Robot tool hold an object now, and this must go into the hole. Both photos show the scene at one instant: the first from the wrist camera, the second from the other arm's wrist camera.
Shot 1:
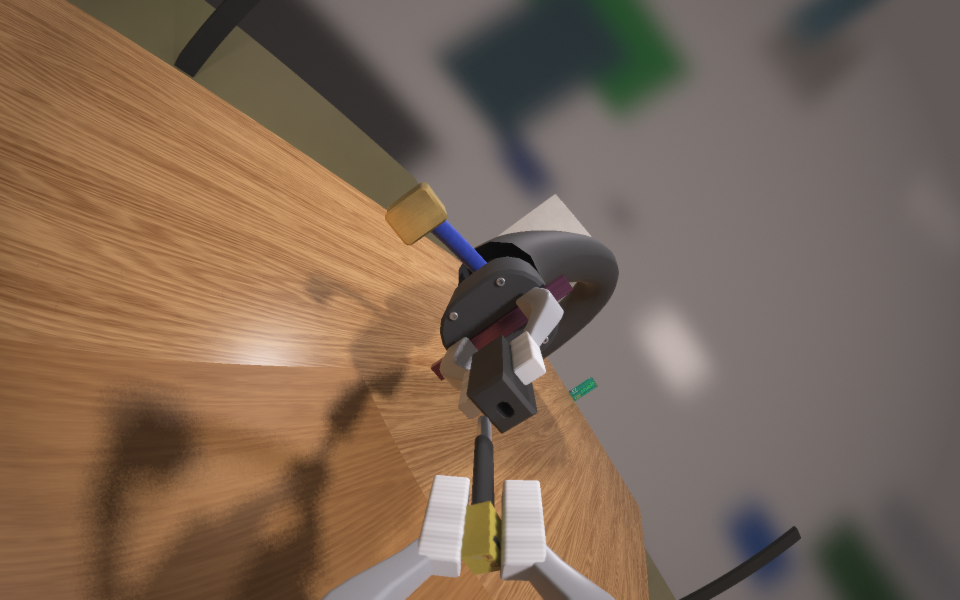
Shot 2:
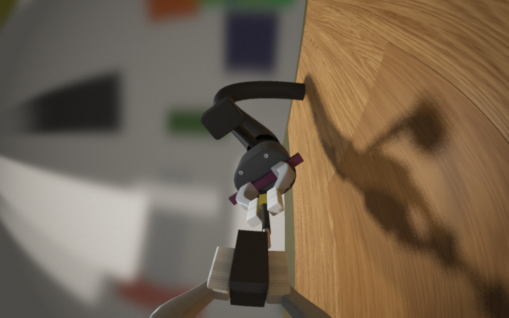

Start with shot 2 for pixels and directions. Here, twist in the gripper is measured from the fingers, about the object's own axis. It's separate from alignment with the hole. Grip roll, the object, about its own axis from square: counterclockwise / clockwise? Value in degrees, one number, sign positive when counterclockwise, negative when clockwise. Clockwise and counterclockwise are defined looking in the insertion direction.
+23

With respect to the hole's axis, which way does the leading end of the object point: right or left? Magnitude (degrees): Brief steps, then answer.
Leading end at x=267, y=245
50 mm back along its center line: x=264, y=205
If it were straight, that would be at x=266, y=205
The difference has a component of 1.3 px left
At about 1.18 px/mm, that's 1.3 / 1.18 = 1.1 mm
Its rear end leans asin(1.1 / 50) = 1° that way, so its leading end points right
Final answer: right, 1 degree

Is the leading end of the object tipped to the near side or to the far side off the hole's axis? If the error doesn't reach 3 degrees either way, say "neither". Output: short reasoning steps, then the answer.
Leading end at x=267, y=245
50 mm back along its center line: x=264, y=205
If it were straight, that would be at x=266, y=205
The difference has a component of 0.5 px to the far side
At about 1.01 px/mm, that's 0.5 / 1.01 = 0.5 mm
Its rear end leans asin(0.5 / 50) = 1° that way, so its leading end points to the near side
Final answer: neither

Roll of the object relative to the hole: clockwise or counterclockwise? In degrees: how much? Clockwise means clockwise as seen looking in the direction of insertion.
clockwise, 16 degrees
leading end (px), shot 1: x=484, y=422
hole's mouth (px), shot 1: x=505, y=410
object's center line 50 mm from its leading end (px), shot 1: x=482, y=524
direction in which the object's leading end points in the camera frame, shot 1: [0.02, -0.26, 0.96]
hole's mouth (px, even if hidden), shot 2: x=251, y=245
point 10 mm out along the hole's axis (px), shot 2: x=252, y=234
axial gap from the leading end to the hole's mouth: 0.2 mm
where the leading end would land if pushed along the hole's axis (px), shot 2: x=267, y=245
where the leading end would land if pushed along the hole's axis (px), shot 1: x=484, y=421

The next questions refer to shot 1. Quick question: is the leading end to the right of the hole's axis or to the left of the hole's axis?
left

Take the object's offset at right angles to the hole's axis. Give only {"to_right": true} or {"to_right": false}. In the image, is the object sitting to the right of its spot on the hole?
{"to_right": false}

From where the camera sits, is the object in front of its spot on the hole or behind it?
behind
